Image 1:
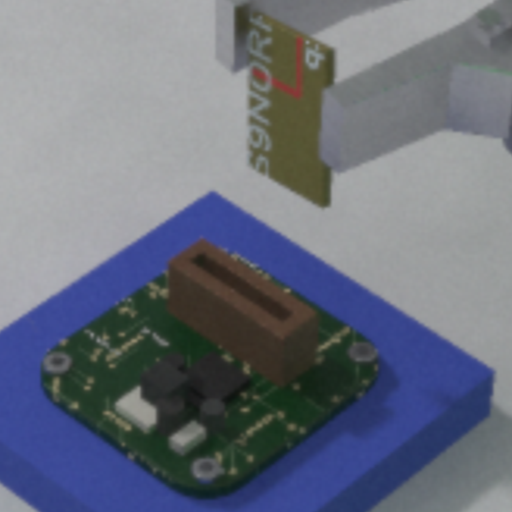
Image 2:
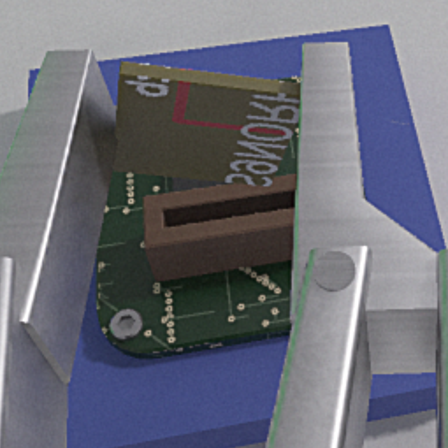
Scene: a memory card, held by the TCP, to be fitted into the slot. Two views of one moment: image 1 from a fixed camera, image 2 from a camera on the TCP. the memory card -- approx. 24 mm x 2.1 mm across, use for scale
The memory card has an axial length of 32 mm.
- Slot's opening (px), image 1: (242, 286)
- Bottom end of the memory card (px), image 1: (288, 186)
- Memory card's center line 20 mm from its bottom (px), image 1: (290, 89)
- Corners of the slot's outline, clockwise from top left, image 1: (190, 260), (203, 251), (295, 312), (282, 321)
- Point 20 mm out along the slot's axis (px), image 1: (244, 209)
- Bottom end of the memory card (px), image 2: (193, 173)
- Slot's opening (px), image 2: (234, 207)
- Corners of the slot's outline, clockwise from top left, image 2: (162, 209), (303, 187), (306, 205), (163, 227)
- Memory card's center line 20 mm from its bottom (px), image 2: (206, 118)
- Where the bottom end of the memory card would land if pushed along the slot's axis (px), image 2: (209, 246)
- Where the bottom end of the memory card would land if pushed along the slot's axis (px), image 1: (284, 281)

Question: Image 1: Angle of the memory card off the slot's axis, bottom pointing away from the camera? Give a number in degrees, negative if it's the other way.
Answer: -15

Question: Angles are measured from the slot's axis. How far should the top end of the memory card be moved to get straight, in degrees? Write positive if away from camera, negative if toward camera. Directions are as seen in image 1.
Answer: -15°

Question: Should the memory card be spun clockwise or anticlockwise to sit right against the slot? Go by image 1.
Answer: anticlockwise

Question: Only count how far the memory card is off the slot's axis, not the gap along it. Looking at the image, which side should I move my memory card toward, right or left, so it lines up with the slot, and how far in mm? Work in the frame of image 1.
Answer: Left, 8.4 mm

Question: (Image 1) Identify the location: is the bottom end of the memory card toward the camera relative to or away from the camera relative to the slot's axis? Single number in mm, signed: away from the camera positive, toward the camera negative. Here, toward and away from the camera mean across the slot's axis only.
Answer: 1.8

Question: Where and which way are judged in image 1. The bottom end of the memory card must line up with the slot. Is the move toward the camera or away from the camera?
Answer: Toward

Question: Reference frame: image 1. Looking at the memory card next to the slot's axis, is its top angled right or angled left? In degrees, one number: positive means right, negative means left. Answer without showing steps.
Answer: -1
